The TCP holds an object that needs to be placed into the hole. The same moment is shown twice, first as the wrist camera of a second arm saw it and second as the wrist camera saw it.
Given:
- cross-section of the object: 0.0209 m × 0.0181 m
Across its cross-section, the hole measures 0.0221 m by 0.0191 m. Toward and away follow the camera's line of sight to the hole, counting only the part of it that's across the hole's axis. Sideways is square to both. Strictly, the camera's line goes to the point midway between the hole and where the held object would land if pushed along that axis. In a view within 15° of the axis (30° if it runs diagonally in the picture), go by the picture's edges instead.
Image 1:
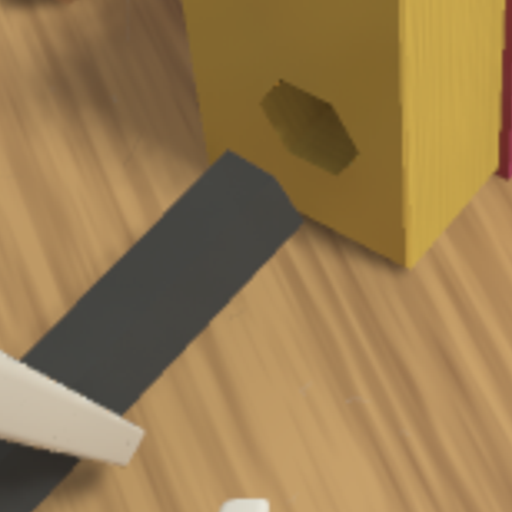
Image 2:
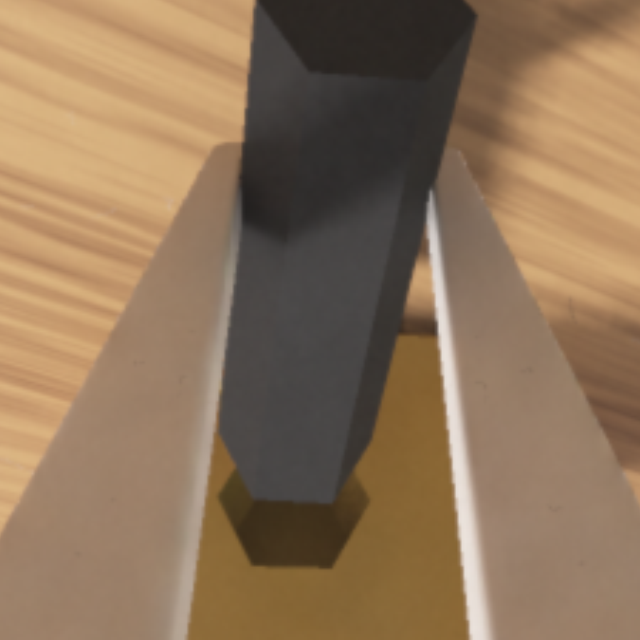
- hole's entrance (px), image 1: (308, 128)
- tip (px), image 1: (258, 194)
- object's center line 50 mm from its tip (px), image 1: (61, 398)
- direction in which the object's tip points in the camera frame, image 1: [0.61, -0.69, 0.39]
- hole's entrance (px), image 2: (293, 498)
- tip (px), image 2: (294, 436)
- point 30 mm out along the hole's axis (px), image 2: (300, 406)
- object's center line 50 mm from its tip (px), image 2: (332, 209)
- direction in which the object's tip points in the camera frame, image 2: [-0.10, 0.72, 0.68]
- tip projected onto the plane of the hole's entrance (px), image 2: (292, 482)
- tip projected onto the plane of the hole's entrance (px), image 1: (311, 138)
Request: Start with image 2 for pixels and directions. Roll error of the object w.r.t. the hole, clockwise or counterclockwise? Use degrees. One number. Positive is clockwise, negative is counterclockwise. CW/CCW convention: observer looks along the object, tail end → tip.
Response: 0
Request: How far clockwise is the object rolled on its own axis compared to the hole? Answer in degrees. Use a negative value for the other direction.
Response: 0
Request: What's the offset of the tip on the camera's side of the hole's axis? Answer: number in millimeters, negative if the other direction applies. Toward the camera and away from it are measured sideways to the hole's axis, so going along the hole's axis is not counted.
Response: -2.3
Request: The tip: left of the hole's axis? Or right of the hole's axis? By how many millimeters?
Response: left, 0.4 mm
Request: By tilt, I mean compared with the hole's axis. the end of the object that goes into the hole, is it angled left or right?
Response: left
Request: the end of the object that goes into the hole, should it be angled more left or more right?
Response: right
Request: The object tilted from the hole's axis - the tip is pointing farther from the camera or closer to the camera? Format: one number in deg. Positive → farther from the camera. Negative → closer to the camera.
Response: -5
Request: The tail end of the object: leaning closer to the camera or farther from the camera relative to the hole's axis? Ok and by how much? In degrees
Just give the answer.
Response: farther, 5°
